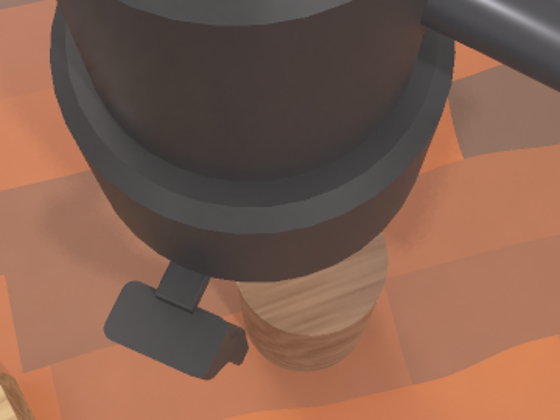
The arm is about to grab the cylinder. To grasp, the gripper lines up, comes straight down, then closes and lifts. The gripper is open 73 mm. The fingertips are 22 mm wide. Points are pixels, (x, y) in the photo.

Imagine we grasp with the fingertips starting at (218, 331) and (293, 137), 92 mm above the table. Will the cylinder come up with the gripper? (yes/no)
no
